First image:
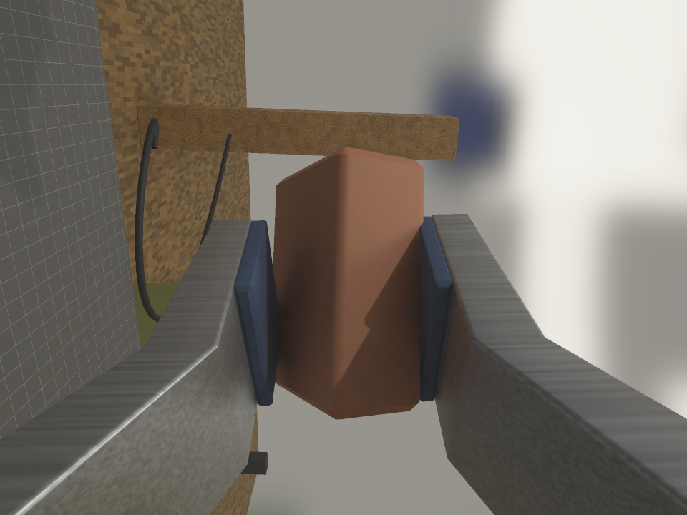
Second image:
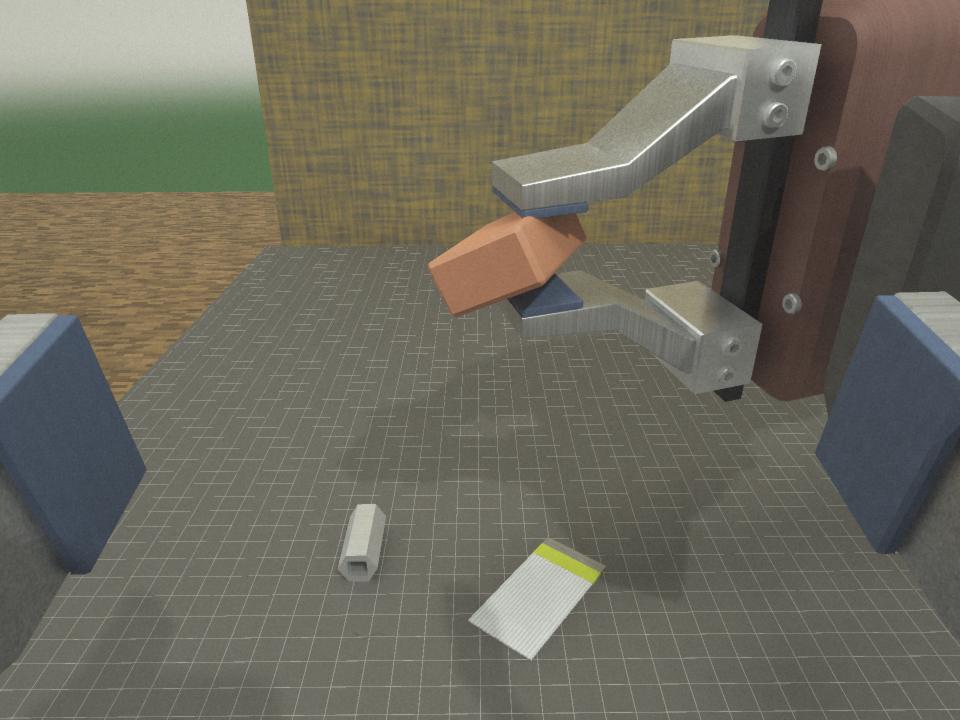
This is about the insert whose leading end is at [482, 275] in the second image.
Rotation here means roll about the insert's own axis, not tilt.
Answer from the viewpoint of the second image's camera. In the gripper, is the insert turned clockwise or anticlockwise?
Anticlockwise

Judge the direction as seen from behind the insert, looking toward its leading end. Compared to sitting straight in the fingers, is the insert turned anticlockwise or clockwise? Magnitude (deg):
28 degrees clockwise

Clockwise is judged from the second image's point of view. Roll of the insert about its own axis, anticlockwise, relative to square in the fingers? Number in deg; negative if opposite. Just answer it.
28

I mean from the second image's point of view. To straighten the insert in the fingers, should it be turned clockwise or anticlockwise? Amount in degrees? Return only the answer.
28 degrees clockwise
